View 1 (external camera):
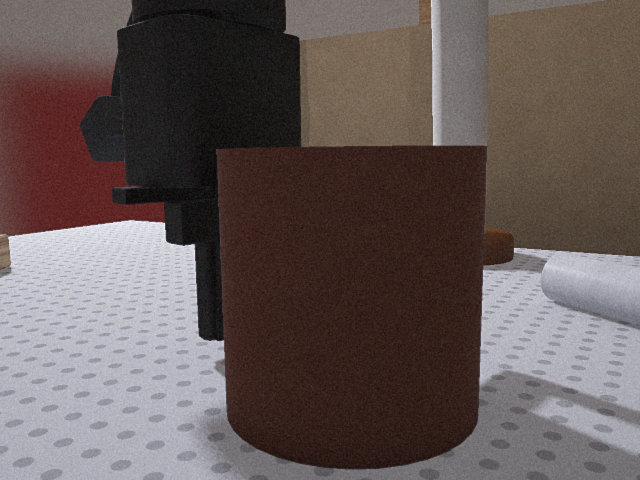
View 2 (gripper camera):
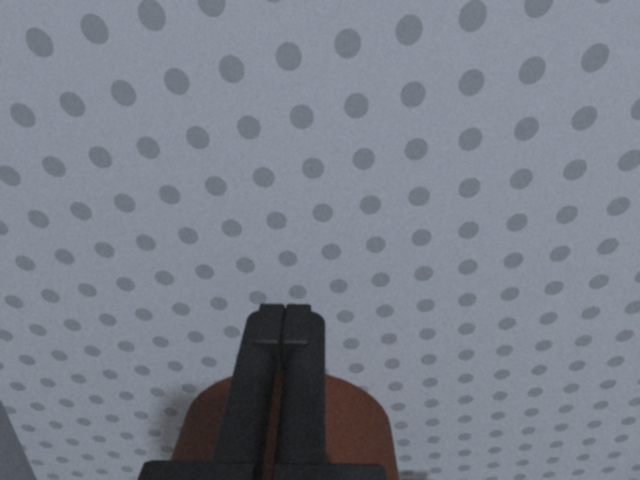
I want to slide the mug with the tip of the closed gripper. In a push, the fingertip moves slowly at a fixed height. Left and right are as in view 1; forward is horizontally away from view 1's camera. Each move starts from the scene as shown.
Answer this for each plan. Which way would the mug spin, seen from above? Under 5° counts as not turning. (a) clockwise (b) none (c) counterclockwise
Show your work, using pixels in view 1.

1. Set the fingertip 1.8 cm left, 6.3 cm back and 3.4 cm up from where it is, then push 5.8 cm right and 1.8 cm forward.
Center of mass: (361, 296)
Path: (132, 296) to (311, 281)
Looking along the push, its line passes 0.8 cm left of the center of mass.
Pushing on the left turns it clockwise.
Answer: a

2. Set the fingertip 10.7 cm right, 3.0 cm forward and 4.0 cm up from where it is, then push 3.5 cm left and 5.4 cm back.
Center of mass: (361, 296)
Path: (451, 233) to (394, 253)
Looking along the push, its line passes 0.1 cm right of the center of mass.
That leaves almost no lever to turn it.
Answer: b

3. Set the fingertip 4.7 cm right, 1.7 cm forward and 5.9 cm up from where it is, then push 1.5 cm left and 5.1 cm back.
Center of mass: (361, 296)
Path: (326, 197) to (288, 208)
Looking along the push, its line passes 2.9 cm right of the center of mass.
Pushing on the right turns it counterclockwise.
Answer: c
